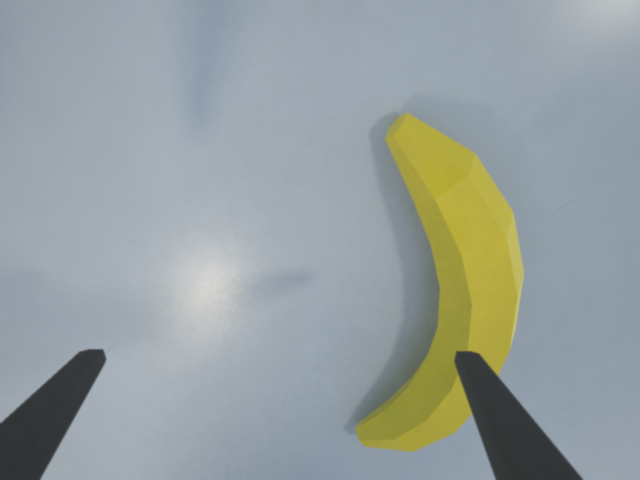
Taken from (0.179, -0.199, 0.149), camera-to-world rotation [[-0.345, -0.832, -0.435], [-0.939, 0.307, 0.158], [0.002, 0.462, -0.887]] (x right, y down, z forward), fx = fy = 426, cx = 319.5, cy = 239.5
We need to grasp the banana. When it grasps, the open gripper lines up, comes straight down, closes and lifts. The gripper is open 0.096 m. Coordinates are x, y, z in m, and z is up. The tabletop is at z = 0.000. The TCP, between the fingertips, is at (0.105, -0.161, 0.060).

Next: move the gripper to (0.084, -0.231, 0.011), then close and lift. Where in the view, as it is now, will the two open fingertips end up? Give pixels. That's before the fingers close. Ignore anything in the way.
(359, 251) and (617, 253)

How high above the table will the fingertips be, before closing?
0.011 m

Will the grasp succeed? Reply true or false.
true

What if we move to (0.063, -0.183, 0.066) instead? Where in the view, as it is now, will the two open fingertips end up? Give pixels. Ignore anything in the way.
(242, 450) and (565, 451)

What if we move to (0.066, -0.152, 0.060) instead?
(151, 451) and (453, 452)

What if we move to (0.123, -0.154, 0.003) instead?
(128, 219) and (384, 221)
